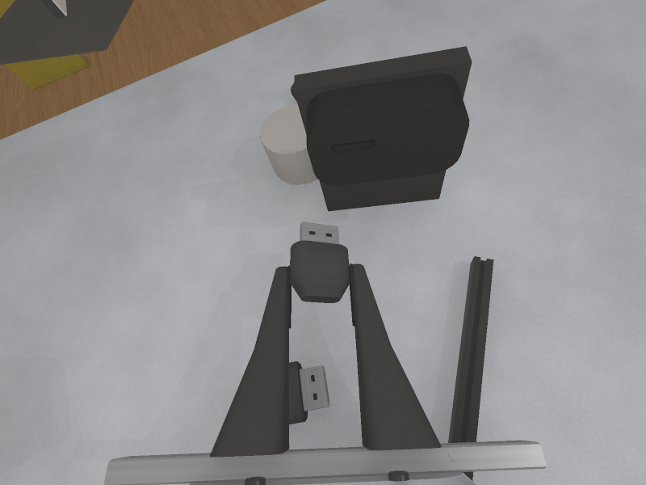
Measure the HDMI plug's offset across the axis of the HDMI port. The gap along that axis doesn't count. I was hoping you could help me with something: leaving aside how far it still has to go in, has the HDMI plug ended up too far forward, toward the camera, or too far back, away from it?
back
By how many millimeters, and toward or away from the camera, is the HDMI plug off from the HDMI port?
27.5 mm away from the camera.
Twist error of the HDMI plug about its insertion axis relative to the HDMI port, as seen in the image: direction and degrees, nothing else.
clockwise 27°
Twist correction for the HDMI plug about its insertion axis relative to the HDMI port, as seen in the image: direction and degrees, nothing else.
counterclockwise 27°
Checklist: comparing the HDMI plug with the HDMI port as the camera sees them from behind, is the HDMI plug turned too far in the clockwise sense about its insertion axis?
Yes
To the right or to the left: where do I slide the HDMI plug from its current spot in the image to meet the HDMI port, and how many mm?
To the right, 13.0 mm
